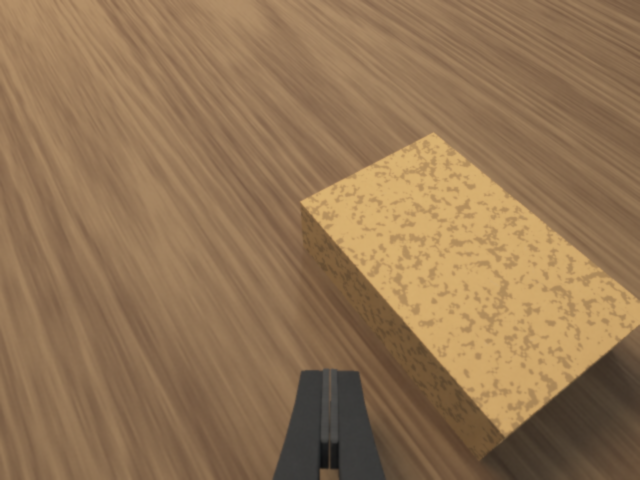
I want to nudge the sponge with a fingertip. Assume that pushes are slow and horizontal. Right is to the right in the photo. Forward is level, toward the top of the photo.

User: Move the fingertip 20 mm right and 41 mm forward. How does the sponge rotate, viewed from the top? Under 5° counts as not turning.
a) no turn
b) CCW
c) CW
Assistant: c

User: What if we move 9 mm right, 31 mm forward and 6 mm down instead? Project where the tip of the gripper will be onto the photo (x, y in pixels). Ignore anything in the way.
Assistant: (355, 295)
